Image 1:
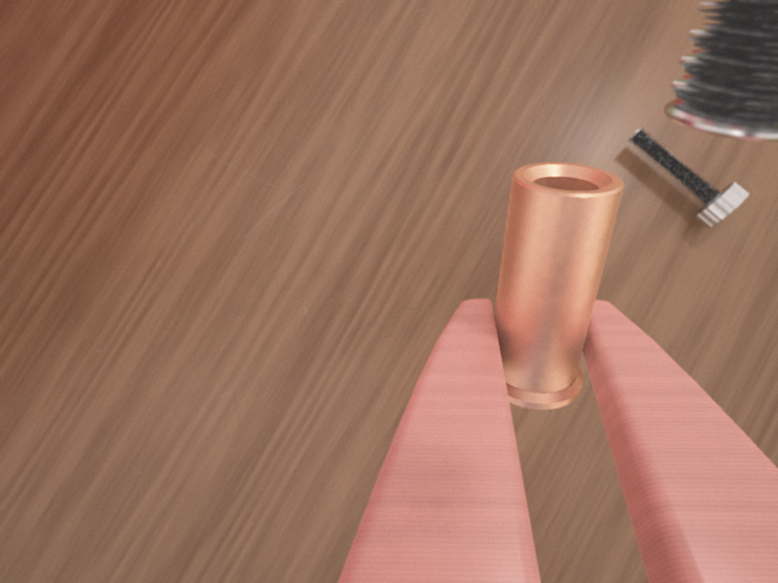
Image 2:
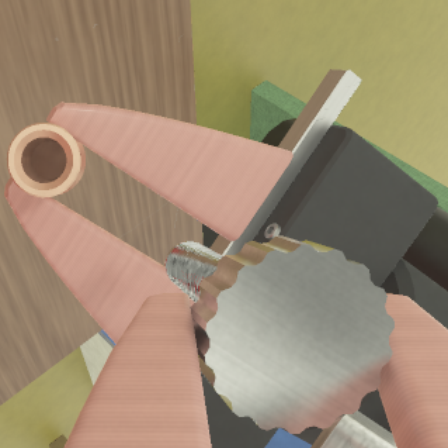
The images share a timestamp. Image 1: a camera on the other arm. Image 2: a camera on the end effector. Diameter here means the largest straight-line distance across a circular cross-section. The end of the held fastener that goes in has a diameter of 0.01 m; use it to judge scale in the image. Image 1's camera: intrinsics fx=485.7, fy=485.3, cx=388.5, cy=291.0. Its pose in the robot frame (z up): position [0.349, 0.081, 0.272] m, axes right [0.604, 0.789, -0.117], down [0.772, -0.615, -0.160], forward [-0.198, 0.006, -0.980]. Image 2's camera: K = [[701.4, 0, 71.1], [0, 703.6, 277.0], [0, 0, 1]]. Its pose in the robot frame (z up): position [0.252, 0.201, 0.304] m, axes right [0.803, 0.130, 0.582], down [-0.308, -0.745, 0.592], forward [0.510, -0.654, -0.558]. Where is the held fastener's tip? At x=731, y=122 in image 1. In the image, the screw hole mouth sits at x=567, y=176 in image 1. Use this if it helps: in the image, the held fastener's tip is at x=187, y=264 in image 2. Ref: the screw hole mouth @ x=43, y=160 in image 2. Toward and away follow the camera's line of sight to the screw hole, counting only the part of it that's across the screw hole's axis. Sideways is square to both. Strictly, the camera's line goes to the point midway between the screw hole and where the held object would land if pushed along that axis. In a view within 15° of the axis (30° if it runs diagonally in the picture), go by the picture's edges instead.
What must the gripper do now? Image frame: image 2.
Swing the held fastener's rear end 4.3° left, pivoting on its tip. Move the held fastener 31 mm left and 21 mm up in the image. Then push it straight in.
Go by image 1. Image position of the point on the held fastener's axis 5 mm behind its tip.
x=761, y=50
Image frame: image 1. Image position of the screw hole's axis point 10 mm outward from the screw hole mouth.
x=579, y=110
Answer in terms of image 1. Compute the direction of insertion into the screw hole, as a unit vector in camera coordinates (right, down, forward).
[0.00, 0.86, 0.51]
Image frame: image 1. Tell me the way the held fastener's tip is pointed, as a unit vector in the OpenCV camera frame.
[-0.03, 0.82, 0.57]
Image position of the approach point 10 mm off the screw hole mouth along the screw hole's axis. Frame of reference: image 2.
x=41, y=160
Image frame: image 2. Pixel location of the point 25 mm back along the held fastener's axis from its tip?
x=219, y=286
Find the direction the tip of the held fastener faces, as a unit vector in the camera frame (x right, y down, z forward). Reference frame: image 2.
[-0.06, -0.17, 0.98]
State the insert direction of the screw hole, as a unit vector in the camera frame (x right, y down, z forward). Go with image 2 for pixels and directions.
[0.01, -0.16, 0.99]
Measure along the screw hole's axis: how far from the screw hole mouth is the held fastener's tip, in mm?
16 mm
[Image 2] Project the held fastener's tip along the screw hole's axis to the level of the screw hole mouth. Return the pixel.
x=176, y=254
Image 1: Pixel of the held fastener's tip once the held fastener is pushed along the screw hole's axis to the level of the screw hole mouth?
x=669, y=301
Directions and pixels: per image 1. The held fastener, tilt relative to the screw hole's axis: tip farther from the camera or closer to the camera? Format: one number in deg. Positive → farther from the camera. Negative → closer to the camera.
+2.7
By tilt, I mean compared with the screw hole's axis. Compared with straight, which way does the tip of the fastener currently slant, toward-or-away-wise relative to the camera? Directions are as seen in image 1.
Away from the camera
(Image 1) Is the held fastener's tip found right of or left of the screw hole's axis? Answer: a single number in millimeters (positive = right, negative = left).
+14
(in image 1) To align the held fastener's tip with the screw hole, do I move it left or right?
Left
